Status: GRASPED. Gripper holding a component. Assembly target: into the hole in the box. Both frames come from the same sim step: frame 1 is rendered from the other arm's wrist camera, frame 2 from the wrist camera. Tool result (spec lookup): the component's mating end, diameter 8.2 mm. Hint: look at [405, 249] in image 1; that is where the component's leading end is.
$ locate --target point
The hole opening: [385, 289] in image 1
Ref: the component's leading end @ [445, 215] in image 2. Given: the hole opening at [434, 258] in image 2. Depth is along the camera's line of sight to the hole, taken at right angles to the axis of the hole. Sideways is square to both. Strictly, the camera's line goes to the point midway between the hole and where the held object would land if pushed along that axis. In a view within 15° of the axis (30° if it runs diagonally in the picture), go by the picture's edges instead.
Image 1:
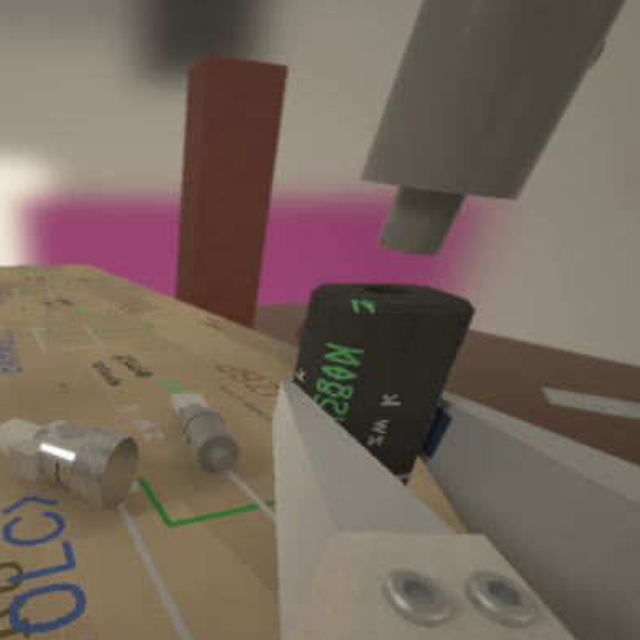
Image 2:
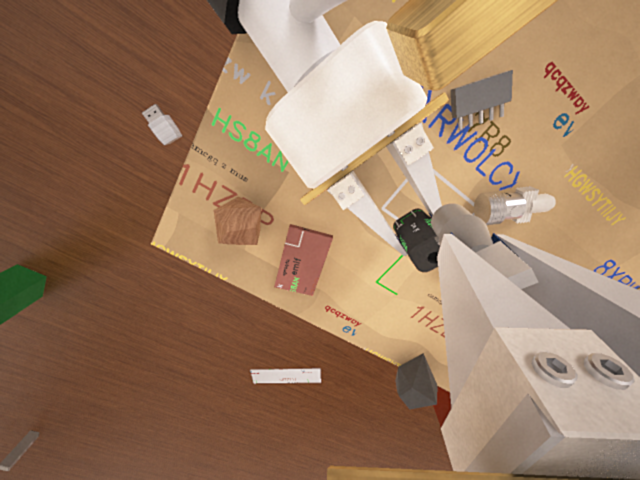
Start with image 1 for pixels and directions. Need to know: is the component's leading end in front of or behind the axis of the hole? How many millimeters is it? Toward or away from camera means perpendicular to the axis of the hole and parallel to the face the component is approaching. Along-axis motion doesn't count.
33.9 mm in front

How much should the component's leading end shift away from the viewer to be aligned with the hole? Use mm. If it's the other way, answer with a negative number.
+33.9

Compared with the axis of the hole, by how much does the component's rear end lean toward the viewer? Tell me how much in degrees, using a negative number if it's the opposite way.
+1

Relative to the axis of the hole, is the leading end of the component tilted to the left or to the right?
Left
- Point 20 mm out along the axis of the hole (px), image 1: [414, 190]
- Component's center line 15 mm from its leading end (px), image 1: [459, 128]
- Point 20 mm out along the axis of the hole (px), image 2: [446, 274]
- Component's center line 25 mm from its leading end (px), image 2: [459, 231]
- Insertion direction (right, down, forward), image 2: [0.04, -0.42, 0.91]
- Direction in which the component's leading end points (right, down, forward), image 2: [0.16, -0.40, 0.90]
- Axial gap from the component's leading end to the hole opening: 12.3 mm
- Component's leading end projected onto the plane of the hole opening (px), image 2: [437, 209]
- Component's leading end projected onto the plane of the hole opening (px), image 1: [381, 330]
